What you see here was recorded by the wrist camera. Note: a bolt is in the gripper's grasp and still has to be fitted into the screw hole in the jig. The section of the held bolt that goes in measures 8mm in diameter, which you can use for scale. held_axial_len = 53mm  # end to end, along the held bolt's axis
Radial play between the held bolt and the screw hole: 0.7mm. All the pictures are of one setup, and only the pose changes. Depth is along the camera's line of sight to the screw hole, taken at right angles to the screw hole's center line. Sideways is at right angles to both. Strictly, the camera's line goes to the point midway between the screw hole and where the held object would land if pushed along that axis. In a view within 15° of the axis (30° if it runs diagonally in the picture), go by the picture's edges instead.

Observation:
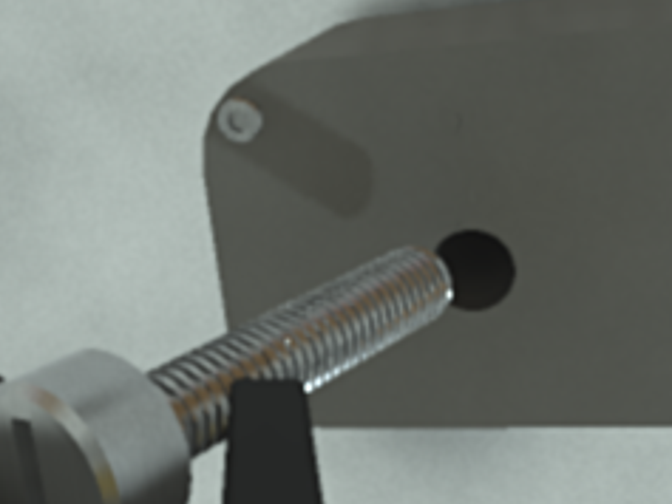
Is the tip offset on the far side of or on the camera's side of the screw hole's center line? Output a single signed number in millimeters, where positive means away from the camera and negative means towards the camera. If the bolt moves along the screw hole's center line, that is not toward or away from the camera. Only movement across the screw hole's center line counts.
0.0
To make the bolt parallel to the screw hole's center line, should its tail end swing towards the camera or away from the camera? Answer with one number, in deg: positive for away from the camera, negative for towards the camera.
-8

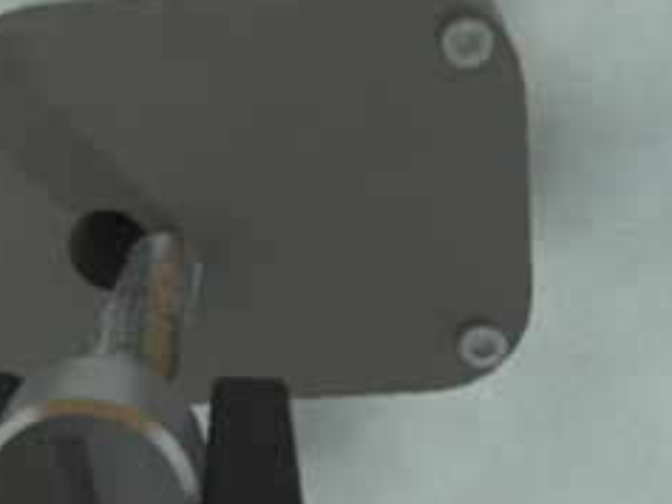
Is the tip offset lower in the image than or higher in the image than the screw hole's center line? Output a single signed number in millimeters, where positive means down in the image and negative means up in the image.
0.7
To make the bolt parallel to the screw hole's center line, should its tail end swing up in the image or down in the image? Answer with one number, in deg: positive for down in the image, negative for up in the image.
0

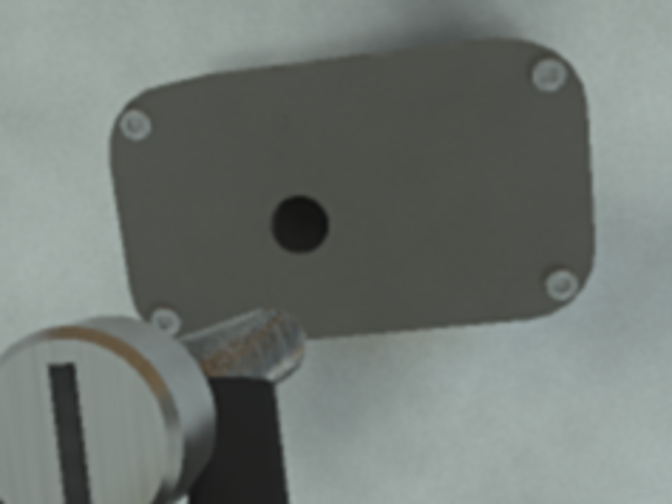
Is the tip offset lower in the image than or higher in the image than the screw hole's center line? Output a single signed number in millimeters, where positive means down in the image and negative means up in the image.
2.7
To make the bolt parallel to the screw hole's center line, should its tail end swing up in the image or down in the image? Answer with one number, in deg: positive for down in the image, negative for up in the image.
7

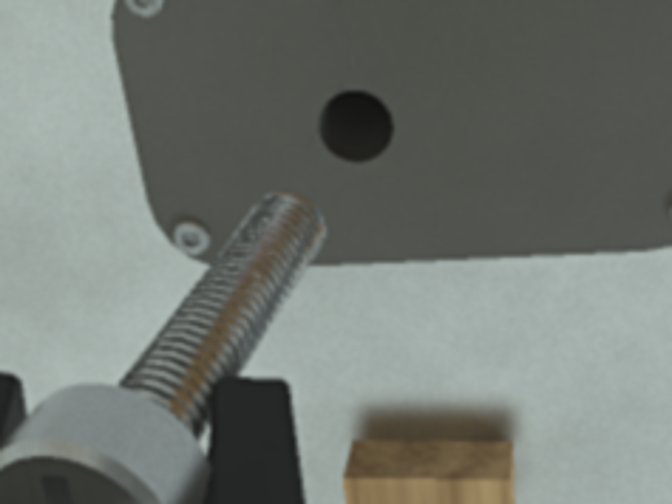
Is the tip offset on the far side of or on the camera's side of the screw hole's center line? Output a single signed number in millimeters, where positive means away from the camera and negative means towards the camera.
1.0

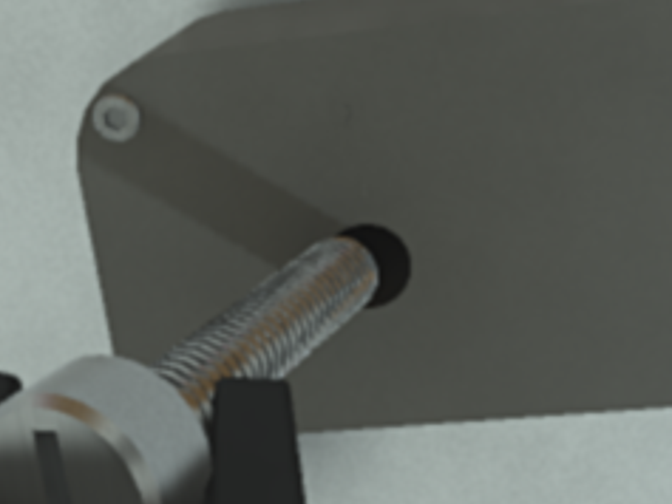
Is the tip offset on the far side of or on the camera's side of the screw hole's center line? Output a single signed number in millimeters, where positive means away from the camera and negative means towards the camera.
0.6
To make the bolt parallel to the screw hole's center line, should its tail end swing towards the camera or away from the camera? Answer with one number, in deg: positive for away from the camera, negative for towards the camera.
-3

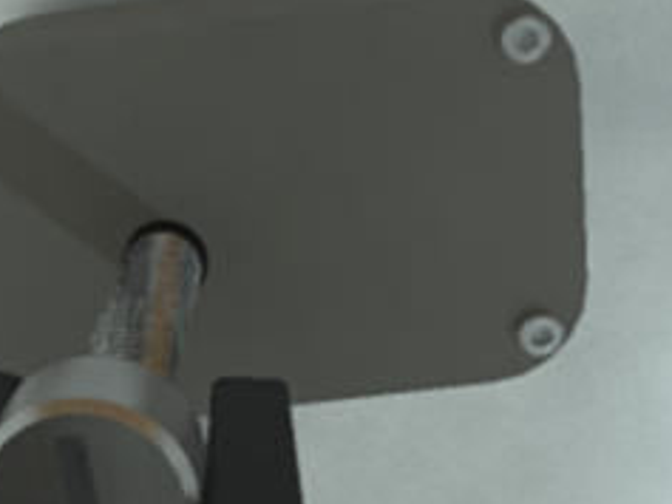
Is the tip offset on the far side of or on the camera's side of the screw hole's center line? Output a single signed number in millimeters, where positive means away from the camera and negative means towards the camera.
0.0
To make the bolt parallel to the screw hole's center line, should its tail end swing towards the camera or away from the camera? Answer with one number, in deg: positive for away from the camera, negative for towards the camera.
0

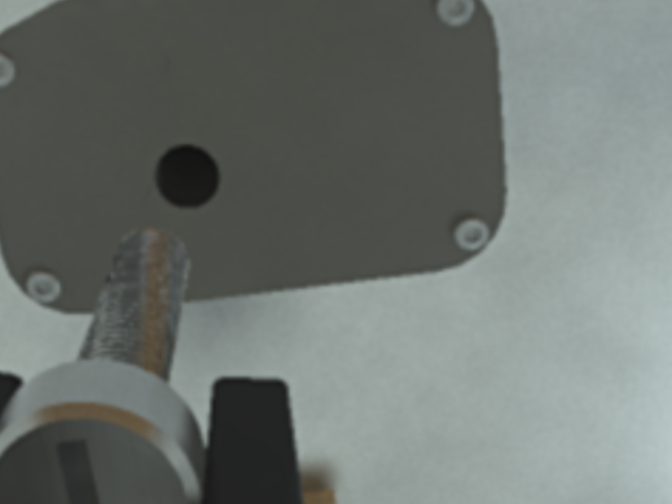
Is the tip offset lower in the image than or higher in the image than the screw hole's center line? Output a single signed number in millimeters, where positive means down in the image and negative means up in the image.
-2.0
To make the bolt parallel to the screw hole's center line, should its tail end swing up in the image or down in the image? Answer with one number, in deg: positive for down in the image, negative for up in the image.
-1

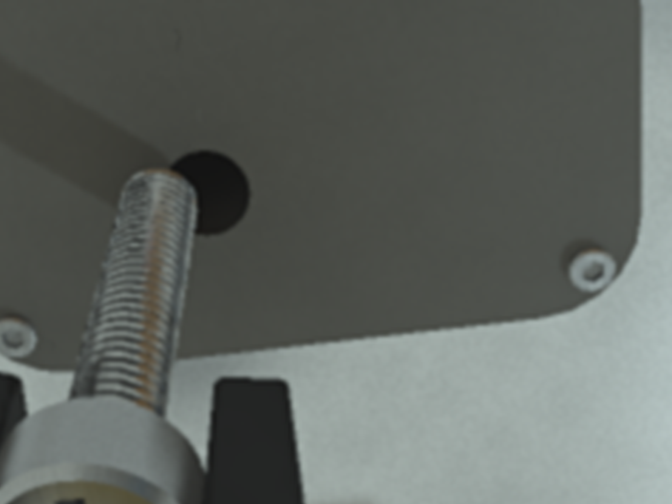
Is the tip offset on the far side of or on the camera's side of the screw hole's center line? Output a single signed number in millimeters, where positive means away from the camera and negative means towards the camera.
1.6
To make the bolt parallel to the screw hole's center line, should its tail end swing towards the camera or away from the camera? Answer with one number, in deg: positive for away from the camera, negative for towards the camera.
-8
